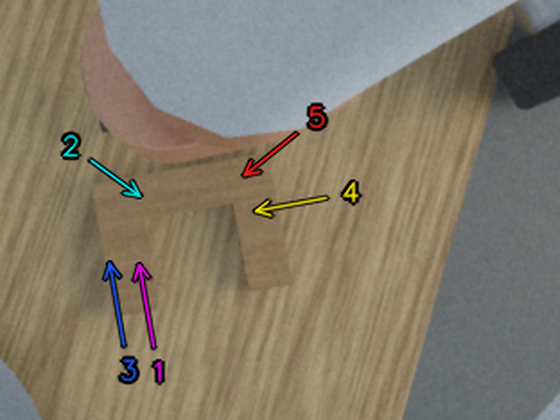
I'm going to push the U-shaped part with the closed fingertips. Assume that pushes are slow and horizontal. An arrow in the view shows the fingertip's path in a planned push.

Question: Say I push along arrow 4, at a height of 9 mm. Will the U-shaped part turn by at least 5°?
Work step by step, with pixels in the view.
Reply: The push goes from (326, 198) to (255, 211).
In the view, it goes mostly left.
The center of mass is at (189, 222).
The push's line passes through the center of mass.
Pushing left, through the center of mass, slides it with almost no turn.
Answer: No.
